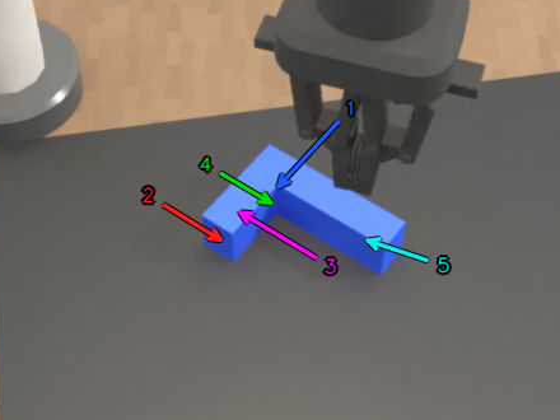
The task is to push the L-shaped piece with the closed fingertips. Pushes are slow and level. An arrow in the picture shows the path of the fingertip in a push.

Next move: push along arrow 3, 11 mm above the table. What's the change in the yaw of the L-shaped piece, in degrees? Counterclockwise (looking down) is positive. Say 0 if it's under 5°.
-18
